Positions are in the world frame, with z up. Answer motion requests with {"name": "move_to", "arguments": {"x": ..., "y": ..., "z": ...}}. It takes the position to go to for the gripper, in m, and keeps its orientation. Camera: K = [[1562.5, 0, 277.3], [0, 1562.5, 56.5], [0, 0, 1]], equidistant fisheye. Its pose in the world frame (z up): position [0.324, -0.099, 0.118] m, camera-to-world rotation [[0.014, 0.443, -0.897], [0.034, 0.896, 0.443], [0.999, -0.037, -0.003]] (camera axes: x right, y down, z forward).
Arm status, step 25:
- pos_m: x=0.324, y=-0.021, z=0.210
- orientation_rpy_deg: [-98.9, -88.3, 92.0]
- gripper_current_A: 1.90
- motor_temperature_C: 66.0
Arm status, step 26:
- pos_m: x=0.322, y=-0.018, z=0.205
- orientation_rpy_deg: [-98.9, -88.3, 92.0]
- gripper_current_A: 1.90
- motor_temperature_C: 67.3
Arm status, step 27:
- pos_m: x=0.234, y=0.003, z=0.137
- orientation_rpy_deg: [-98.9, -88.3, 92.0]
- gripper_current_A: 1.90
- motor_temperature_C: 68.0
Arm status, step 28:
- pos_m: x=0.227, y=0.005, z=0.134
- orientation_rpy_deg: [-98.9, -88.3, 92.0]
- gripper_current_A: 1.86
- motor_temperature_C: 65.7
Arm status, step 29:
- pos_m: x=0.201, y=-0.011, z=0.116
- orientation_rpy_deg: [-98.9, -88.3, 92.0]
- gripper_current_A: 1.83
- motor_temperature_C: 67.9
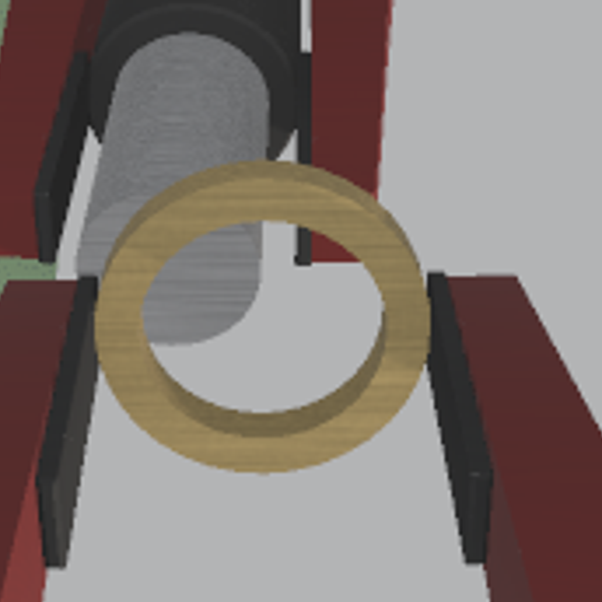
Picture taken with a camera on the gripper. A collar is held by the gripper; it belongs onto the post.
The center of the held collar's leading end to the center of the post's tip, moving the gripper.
{"name": "move_to", "arguments": {"x": 0.191, "y": -0.009, "z": 0.106}}

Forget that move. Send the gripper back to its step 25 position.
{"name": "move_to", "arguments": {"x": 0.324, "y": -0.021, "z": 0.210}}
